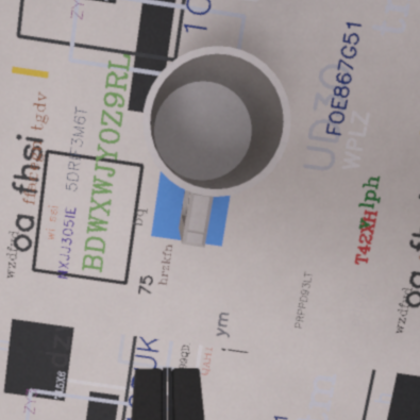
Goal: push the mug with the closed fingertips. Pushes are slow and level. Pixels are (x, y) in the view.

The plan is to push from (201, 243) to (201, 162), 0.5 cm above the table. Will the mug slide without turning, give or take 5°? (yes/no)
yes
